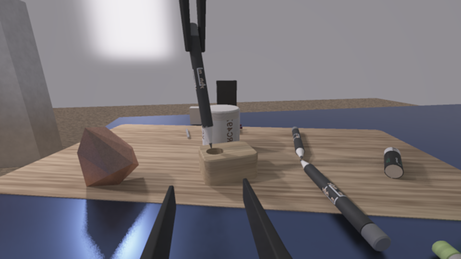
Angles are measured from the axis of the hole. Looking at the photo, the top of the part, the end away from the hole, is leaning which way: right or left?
left
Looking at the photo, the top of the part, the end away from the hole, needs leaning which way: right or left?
right
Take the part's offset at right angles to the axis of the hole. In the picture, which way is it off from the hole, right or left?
left
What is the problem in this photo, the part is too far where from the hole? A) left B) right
A
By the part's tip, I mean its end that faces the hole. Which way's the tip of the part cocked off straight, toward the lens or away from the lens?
Toward
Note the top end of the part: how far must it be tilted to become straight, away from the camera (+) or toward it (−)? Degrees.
-10°
